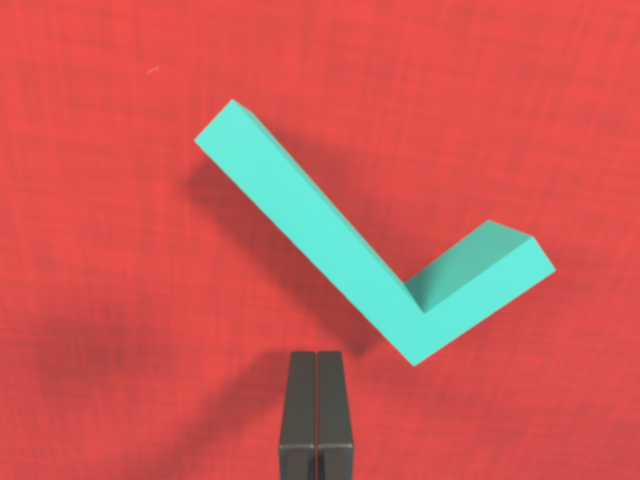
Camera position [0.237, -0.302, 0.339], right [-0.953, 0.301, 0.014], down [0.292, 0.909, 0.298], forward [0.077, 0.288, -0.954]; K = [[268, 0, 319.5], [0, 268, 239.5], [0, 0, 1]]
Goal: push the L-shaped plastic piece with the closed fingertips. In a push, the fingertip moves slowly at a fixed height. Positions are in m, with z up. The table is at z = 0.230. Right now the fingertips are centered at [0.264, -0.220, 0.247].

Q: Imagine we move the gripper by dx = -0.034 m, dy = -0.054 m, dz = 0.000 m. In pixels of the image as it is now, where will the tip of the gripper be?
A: [359, 226]

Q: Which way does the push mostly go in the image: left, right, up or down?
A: up

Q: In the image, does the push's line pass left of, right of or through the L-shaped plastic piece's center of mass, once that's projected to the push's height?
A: Left of it

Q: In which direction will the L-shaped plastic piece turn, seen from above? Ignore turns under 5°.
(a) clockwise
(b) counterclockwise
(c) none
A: a

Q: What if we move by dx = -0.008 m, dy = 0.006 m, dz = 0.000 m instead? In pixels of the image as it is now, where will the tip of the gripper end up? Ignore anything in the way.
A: [337, 374]

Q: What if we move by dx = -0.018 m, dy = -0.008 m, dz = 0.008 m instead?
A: [355, 356]

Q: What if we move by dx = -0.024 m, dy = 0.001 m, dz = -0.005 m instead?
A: [369, 348]
